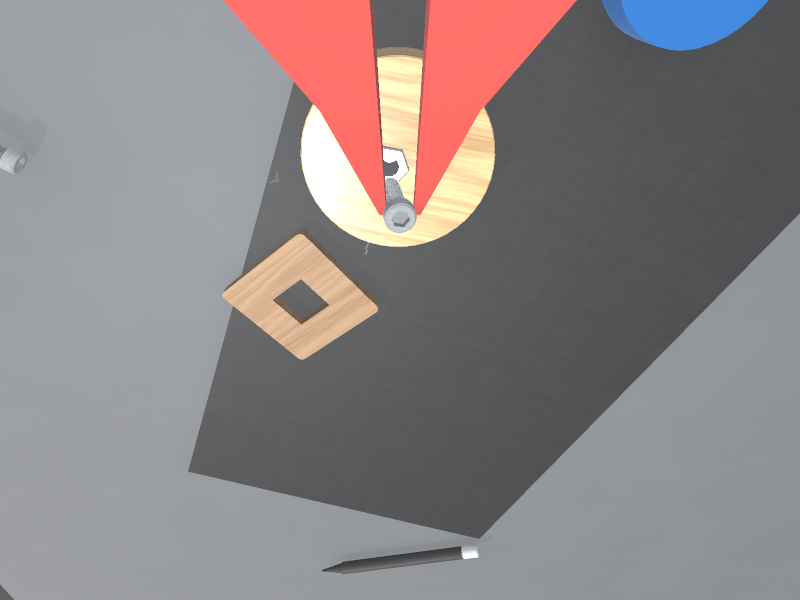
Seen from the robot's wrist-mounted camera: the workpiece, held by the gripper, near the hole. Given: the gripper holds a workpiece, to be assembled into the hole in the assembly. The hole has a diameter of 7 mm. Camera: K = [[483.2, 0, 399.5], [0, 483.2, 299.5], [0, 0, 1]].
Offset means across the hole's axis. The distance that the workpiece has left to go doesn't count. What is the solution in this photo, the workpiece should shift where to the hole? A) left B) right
A

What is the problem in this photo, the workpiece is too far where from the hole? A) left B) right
B

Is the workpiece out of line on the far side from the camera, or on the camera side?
On the far side from the camera, 1.1 mm.

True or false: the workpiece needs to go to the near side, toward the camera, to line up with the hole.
True

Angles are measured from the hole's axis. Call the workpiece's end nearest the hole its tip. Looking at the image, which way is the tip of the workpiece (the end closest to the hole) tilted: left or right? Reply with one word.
left

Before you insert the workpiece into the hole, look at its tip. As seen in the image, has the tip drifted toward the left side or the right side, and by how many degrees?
The left side, 8 degrees

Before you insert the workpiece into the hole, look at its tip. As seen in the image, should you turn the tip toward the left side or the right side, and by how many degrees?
The right side, 8 degrees
